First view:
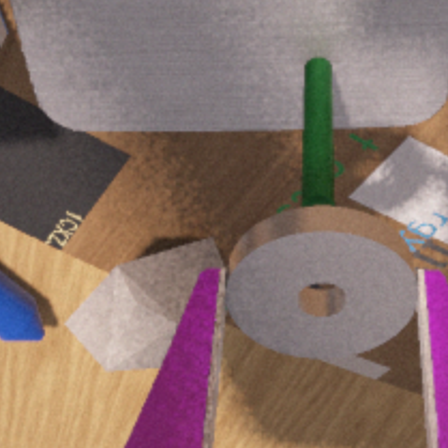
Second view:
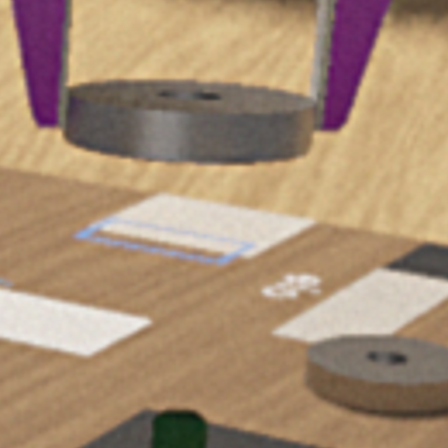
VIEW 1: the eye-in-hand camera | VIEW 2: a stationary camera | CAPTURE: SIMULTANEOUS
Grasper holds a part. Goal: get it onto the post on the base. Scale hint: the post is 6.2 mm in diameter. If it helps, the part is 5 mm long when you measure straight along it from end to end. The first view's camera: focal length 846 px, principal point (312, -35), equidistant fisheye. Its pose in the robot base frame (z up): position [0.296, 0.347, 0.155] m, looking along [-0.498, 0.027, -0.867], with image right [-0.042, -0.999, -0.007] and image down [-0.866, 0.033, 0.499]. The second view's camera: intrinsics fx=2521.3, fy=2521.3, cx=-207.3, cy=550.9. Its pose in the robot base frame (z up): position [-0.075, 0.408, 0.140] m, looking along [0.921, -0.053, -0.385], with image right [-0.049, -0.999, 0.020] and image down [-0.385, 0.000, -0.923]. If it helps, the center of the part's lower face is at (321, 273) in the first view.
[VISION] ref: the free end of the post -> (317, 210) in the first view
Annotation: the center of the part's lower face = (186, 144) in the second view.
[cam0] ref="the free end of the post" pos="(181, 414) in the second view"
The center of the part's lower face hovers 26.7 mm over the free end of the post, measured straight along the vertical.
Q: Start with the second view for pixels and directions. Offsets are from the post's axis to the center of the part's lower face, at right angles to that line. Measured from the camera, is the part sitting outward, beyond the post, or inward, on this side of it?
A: Outward

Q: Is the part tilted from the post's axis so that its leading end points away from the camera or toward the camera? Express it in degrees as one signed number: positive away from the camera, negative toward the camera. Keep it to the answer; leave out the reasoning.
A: -5

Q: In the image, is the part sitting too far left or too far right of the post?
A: Left
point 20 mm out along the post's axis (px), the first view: (317, 296)
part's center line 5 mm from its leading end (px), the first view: (322, 298)
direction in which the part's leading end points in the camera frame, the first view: [0.00, -0.43, 0.90]
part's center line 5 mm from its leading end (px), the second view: (189, 99)
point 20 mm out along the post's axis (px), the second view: (196, 238)
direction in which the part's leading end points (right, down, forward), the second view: [-0.03, 0.95, 0.31]
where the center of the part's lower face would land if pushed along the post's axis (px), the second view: (167, 373)
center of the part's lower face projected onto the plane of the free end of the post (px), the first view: (321, 152)
